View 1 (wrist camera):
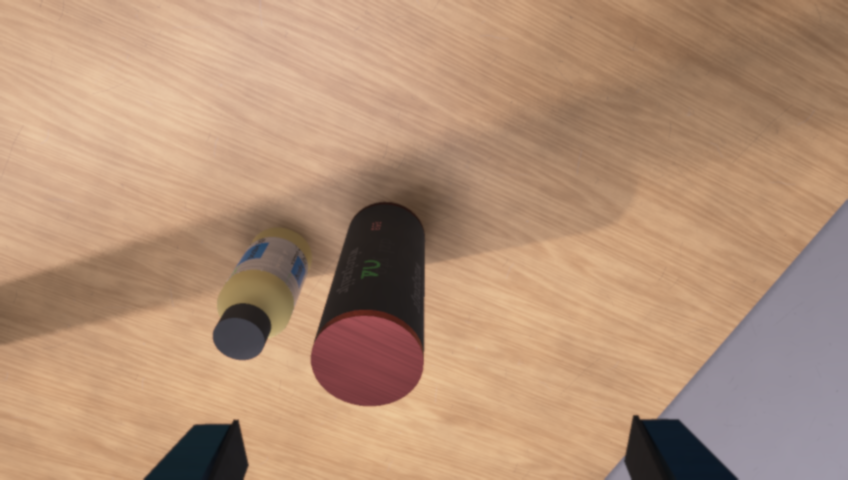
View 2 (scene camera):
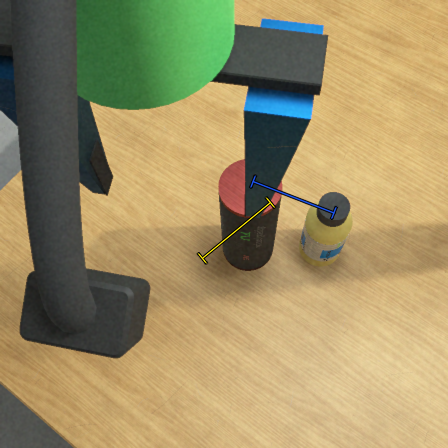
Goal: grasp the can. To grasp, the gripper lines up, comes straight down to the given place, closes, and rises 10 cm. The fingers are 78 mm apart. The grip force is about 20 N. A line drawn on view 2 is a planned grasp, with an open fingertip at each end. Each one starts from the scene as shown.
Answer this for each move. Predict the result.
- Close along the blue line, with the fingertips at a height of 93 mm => A finger hits the can on the way in.
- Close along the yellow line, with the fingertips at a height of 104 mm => A finger hits the can on the way in.
